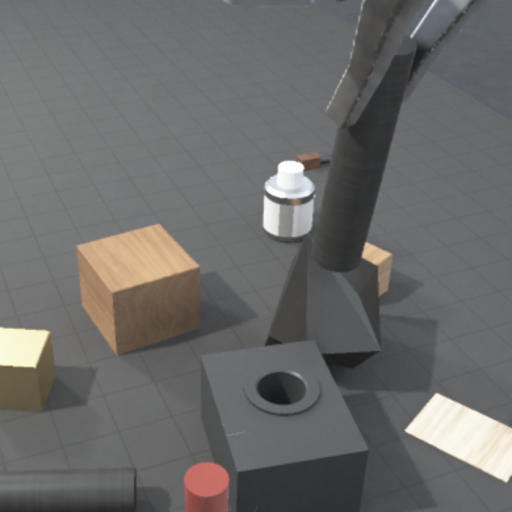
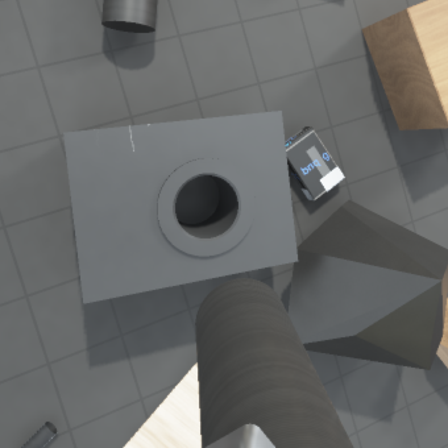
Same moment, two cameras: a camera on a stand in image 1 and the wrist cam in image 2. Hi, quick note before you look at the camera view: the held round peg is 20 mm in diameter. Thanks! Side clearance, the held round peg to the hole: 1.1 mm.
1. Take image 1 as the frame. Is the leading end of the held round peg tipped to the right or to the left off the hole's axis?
left
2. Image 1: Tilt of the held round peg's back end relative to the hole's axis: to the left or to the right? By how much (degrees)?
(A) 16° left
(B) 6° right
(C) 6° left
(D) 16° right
B
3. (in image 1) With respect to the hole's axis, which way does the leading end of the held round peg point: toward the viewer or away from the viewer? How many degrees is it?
6° away
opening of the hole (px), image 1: (281, 386)
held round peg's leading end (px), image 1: (336, 256)
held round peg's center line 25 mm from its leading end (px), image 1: (347, 206)
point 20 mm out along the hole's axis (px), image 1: (284, 352)
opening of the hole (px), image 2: (207, 207)
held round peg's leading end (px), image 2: (241, 322)
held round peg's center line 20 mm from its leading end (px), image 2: (251, 364)
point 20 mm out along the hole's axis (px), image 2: (218, 214)
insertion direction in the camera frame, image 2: [-0.34, 0.02, 0.94]
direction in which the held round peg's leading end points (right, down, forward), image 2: [-0.22, -0.05, 0.97]
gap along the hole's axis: 72.4 mm
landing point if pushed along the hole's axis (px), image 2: (194, 258)
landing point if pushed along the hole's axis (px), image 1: (322, 390)
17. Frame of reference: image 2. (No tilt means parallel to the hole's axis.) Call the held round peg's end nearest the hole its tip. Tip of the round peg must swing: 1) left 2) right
1
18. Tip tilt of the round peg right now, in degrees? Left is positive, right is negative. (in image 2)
-7°
